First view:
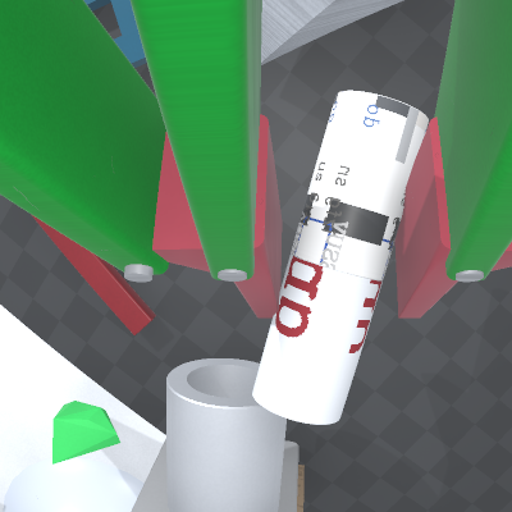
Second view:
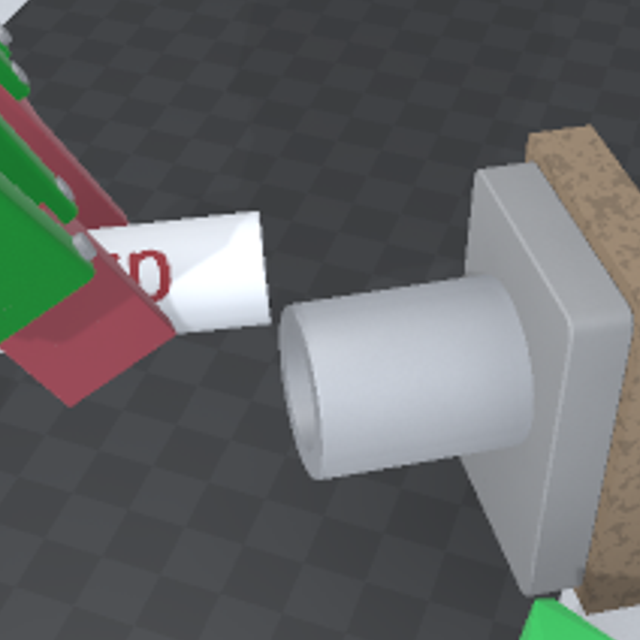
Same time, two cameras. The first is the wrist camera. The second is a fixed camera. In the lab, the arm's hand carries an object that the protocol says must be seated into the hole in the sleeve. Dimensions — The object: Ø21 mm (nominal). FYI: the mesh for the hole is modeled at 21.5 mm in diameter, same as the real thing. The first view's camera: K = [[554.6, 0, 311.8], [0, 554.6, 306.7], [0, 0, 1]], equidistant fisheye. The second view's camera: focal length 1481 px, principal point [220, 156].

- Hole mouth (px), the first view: [228, 380]
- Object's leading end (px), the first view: [296, 405]
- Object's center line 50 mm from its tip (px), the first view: [358, 192]
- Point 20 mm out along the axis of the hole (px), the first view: [232, 305]
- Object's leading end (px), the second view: [266, 267]
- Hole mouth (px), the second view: [300, 392]
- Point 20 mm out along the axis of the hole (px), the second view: [192, 409]
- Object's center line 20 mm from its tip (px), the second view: [160, 278]
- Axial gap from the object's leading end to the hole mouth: 2 mm
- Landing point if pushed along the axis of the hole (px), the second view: [277, 265]
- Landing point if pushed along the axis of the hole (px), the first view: [295, 413]
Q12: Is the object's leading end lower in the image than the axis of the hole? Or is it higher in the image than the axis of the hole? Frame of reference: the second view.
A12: Higher
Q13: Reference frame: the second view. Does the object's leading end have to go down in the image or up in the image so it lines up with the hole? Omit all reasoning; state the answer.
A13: Down
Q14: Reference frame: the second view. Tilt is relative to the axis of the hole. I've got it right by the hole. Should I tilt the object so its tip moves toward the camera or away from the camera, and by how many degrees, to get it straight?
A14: Tip away from the camera, 11°
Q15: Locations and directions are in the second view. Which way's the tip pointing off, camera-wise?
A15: Toward the camera.
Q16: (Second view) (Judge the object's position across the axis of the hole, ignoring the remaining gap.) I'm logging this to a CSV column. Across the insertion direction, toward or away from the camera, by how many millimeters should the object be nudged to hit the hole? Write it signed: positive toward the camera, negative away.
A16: 2
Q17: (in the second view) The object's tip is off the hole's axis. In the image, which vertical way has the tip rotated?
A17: Down
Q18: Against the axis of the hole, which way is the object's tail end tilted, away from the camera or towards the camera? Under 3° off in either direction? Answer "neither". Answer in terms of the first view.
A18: Away
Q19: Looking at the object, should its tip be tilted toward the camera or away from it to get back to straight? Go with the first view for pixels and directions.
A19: away
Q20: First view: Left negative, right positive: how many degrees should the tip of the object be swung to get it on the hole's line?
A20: 10°
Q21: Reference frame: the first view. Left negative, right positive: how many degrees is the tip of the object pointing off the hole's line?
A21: -10°
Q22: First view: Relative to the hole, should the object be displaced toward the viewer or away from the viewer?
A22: Away from the viewer
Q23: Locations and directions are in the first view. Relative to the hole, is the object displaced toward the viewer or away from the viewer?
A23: Toward the viewer
